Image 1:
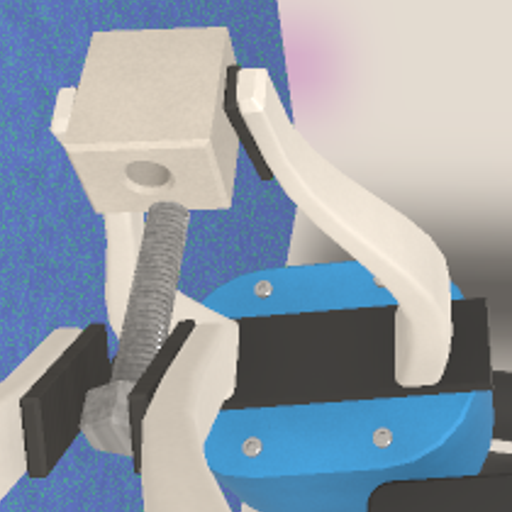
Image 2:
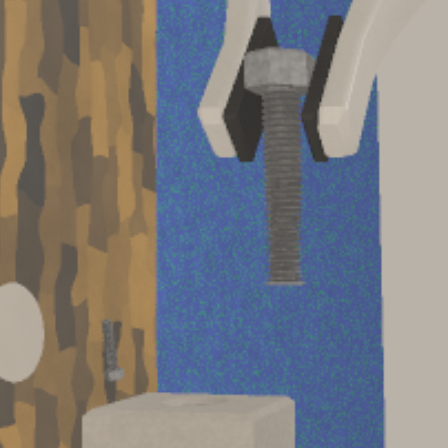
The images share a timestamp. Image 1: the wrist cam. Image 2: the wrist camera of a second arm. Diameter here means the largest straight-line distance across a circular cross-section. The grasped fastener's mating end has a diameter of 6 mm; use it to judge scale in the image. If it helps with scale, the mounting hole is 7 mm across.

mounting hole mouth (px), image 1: (147, 178)
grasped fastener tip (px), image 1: (169, 212)
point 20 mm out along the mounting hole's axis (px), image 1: (125, 284)
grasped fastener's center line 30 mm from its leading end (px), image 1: (129, 409)
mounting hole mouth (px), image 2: (196, 401)
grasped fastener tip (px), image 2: (285, 284)
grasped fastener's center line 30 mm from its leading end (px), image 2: (281, 82)
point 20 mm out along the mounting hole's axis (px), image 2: (196, 256)
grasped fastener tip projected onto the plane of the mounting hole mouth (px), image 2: (284, 391)
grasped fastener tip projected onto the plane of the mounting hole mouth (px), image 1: (184, 126)

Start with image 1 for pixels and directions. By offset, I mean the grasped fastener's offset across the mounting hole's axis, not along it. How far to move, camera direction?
14.3 mm away from the camera.

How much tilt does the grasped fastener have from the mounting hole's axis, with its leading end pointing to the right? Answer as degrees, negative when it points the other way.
1

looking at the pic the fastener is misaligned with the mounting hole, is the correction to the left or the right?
to the left

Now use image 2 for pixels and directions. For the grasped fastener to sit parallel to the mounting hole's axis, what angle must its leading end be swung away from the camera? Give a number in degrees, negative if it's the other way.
0
